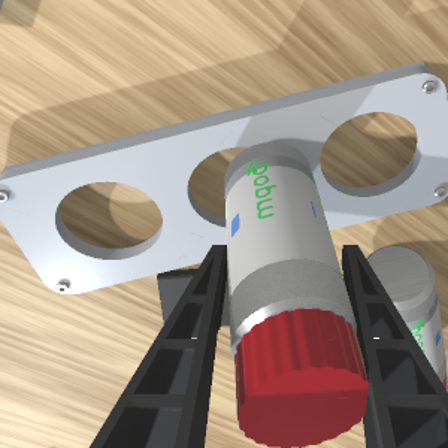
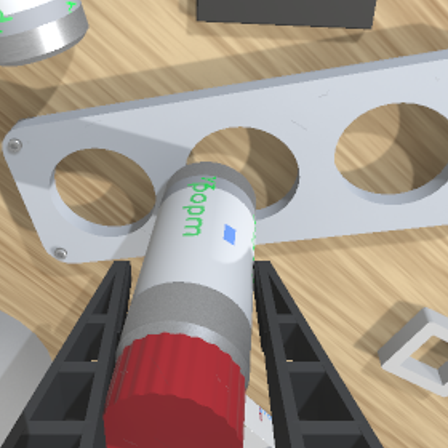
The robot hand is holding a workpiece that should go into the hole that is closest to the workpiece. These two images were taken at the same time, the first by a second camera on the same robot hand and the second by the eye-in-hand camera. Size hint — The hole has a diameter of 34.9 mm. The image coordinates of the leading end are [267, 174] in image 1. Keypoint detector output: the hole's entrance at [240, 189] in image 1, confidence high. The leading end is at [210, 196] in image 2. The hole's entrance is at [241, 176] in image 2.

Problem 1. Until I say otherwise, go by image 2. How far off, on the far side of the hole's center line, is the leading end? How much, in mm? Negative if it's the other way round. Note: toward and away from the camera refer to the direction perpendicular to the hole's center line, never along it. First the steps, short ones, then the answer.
Image 2: leading end at [210, 196], hole at [241, 176]
Image 1: leading end at [267, 174], hole at [240, 189]
Let g be the gap along the axis, d the offset away from image 2's camera, and s the offset to the right in image 2
s ≈ -9.1 mm
In image 2 it looks 6.5 mm out along the axis: 0.59 g + 0.81 d + 0.04 s = 6.5
In image 1 it looks -4.5 mm out along the axis: 0.66 g - 0.76 d = -4.5
Solving: g = 1.6 mm, d = 7.3 mm
=> 7.3

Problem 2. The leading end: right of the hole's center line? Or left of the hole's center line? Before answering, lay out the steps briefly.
Leading end at [210, 196], hole at [241, 176]
Gap along the axis ≈ 1.5 mm
Pushed straight in, it lands at [210, 193]
Its miss has a component of 29.5 px left
Scale that way ≈ 3.25 px/mm
Offset = 29.5 / 3.25 = 9.1 mm
=> left

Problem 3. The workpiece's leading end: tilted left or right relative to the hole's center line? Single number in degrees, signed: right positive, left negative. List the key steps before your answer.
Leading end at [210, 196]
50 mm back along its center line: [186, 339]
If it were straight, that would be at [194, 340]
The difference has a component of 8.3 px left
At about 4.54 px/mm, that's 8.3 / 4.54 = 1.8 mm
Its back end leans asin(1.8 / 50) = 2° that way, so its leading end points right
=> 2

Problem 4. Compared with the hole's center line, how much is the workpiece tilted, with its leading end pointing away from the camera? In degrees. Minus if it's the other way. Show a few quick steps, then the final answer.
Leading end at [210, 196]
50 mm back along its center line: [186, 339]
If it were straight, that would be at [194, 340]
The difference has a component of 0.1 px towards the camera
At about 3.15 px/mm, that's 0.1 / 3.15 = 0.0 mm
Its back end leans asin(0.0 / 50) = 0° that way
=> 0
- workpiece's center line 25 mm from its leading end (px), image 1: [277, 231]
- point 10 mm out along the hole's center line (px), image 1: [240, 211]
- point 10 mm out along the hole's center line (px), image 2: [240, 197]
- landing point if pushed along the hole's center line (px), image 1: [267, 171]

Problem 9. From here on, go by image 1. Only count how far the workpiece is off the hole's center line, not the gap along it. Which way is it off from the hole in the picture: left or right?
Right

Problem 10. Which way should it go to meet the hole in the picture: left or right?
Left
